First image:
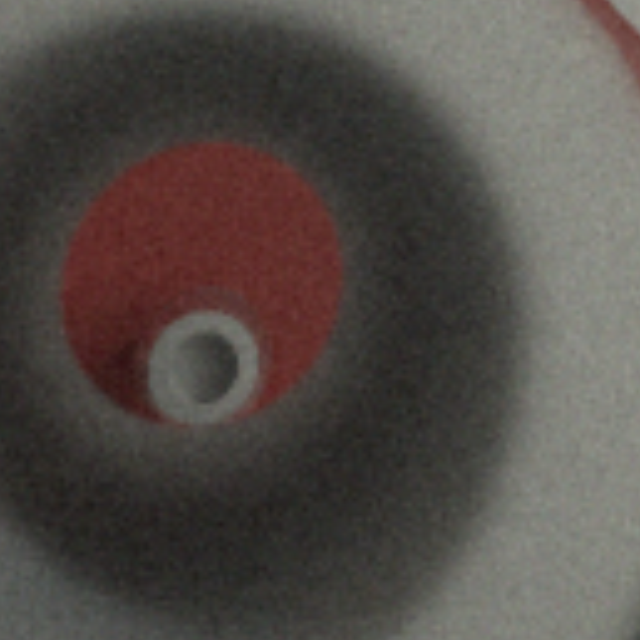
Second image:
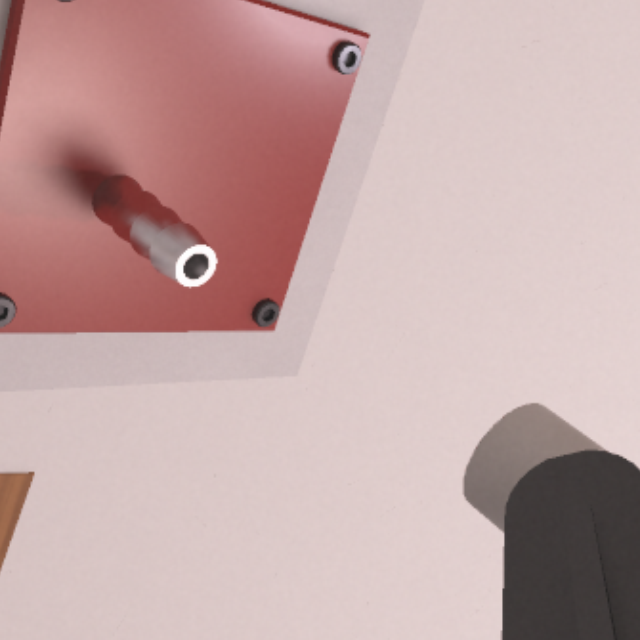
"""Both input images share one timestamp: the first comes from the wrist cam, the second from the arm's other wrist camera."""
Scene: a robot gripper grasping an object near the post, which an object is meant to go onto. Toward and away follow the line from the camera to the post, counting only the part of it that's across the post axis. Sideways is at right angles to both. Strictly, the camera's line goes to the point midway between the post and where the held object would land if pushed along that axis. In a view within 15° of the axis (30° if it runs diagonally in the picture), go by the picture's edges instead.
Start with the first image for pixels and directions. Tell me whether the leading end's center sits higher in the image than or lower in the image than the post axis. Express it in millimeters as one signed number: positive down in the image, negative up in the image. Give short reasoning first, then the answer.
Leading end at (204, 281), post at (203, 367)
Gap along the axis ≈ 65.5 mm
Pushed straight on, it lands at (210, 260)
Its miss has a component of 107.6 px up in the image
Scale that way ≈ 14.82 px/mm
Offset = 107.6 / 14.82 = 7.3 mm
Final answer: -7.3
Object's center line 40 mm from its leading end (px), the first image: (187, 342)
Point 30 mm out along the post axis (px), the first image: (199, 405)
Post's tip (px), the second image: (196, 266)
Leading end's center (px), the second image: (506, 454)
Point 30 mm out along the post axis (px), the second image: (301, 354)
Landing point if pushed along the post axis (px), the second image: (230, 239)
